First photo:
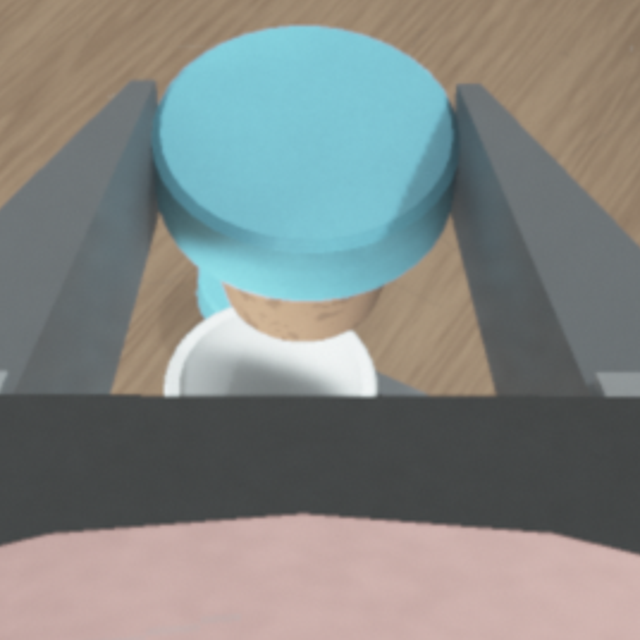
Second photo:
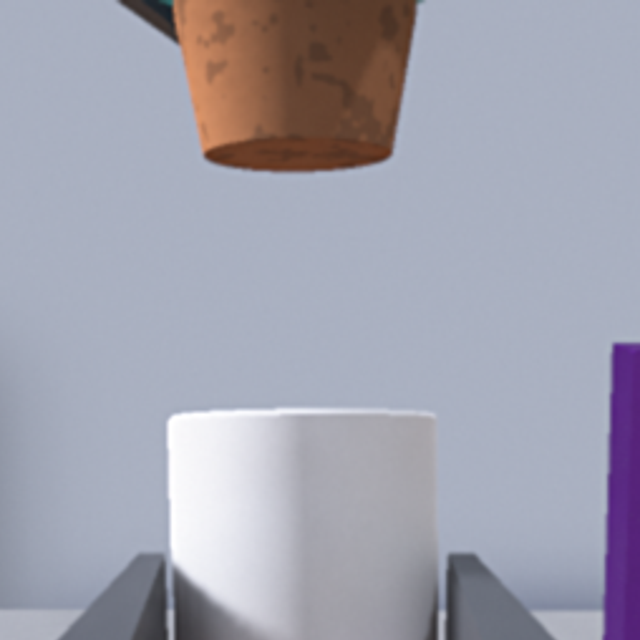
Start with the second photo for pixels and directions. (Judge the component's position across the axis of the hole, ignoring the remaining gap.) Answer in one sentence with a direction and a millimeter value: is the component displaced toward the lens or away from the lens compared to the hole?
It is displaced 5 mm toward the lens.
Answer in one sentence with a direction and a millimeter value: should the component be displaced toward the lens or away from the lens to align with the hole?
It should be displaced 5 mm away from the lens.
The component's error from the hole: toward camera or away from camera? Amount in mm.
Toward camera, 5 mm.
